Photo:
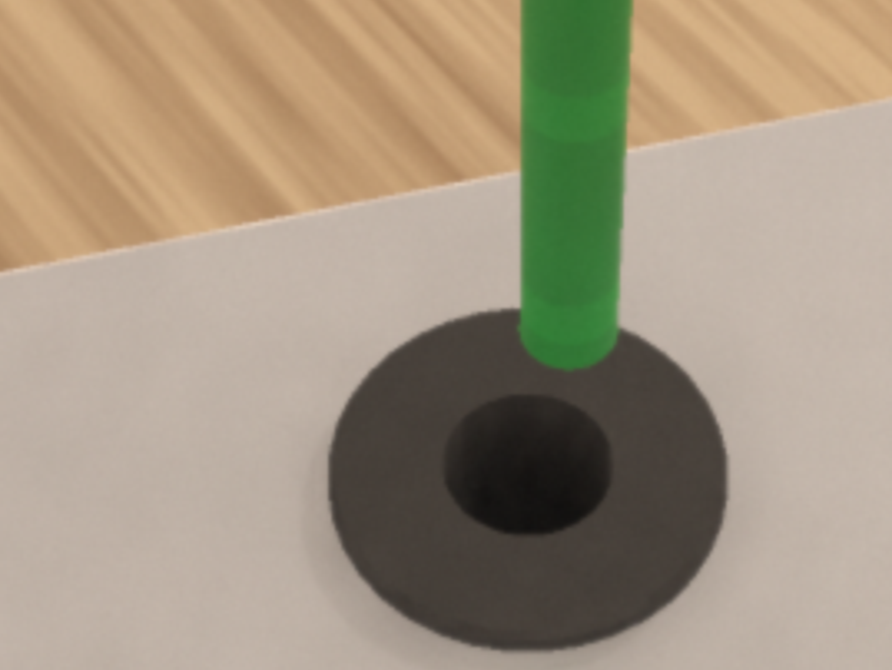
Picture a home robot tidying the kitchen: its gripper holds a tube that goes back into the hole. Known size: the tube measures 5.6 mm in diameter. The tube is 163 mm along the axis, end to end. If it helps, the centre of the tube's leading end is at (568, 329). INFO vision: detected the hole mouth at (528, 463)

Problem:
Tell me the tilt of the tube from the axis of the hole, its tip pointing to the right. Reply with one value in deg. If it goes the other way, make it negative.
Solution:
0

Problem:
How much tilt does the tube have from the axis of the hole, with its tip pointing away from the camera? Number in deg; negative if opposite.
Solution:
0

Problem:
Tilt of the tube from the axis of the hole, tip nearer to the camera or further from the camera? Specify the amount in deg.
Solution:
0°
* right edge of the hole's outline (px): (613, 465)
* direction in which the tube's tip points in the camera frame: [-0.01, 0.58, 0.81]
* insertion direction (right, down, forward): [-0.01, 0.58, 0.81]
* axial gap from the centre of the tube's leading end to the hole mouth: 13.9 mm
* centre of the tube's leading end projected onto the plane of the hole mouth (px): (565, 465)
